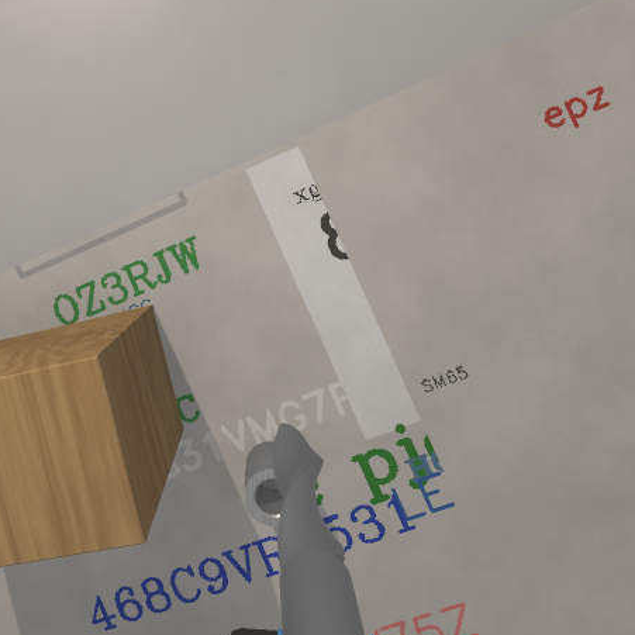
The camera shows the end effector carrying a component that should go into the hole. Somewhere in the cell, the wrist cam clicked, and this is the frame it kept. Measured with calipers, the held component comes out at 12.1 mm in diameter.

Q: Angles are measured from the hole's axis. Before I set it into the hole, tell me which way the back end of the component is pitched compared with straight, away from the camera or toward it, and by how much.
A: Away from the camera by 3°
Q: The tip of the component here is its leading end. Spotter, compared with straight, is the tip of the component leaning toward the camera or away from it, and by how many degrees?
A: Toward the camera, 3°
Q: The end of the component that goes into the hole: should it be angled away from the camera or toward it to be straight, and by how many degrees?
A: Away from the camera, 3°
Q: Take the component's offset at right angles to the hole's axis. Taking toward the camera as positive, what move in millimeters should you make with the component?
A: -58.4 mm
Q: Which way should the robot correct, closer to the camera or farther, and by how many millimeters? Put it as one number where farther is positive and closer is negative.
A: +58.4 mm
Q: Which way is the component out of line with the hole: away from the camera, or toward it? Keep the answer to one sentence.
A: It is out of line toward the camera.
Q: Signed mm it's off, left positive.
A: -8.1 mm
